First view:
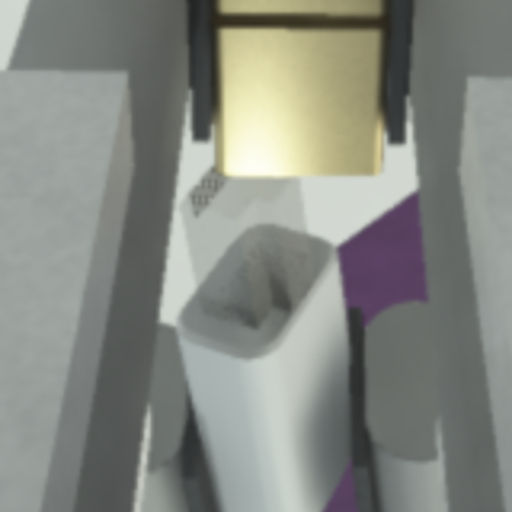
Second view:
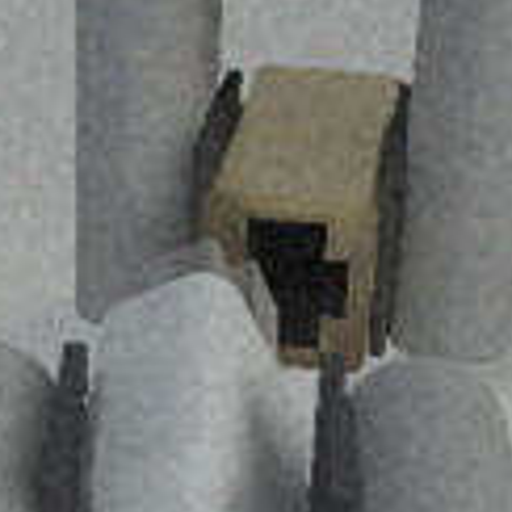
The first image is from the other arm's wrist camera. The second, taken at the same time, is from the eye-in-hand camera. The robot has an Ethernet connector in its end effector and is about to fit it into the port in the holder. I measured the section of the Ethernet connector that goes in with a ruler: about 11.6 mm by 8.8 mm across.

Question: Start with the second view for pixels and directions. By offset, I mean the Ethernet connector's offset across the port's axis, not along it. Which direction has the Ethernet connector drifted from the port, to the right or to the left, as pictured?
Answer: It has drifted to the left.

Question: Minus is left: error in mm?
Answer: -5.9 mm

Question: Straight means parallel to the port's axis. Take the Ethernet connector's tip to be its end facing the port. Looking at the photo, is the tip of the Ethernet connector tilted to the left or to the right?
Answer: To the left.

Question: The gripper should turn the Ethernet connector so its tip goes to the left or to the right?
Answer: So the tip goes to the right.

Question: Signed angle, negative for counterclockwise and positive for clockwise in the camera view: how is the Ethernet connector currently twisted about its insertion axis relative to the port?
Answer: -27°
